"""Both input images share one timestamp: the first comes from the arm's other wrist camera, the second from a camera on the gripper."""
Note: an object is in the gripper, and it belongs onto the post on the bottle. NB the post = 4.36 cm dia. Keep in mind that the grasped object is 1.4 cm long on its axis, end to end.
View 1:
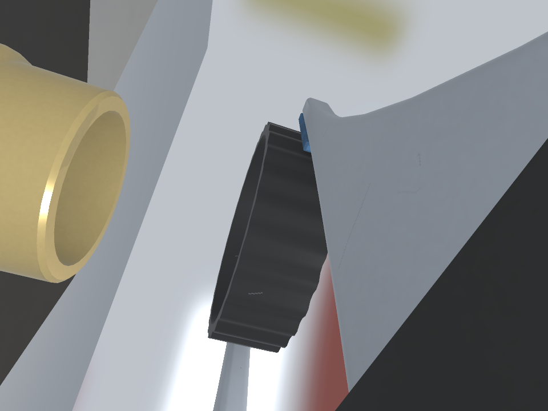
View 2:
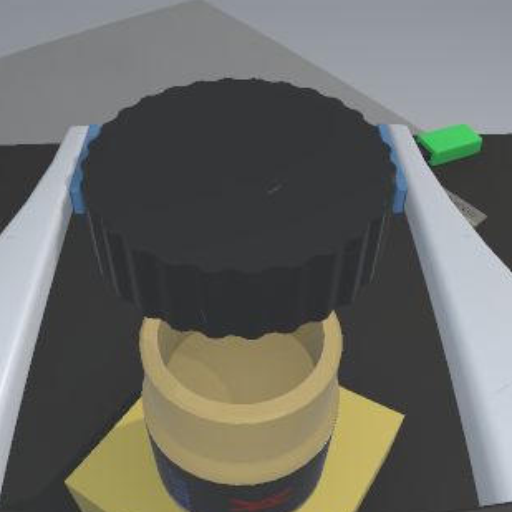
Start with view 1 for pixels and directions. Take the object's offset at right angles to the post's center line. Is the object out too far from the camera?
No
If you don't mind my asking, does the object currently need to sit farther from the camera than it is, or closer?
farther
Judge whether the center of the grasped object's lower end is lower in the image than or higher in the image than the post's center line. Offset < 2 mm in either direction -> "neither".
neither
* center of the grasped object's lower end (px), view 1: (236, 226)
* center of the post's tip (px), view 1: (96, 188)
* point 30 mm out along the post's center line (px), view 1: (225, 223)
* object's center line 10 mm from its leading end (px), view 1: (276, 237)
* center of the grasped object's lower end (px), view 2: (238, 222)
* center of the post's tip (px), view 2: (240, 333)
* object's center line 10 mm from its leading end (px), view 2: (238, 177)
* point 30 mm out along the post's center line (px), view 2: (241, 231)
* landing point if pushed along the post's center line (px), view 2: (238, 335)
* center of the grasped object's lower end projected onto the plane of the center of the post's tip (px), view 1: (95, 187)
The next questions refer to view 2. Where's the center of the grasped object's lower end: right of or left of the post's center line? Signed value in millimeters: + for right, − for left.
-0.5
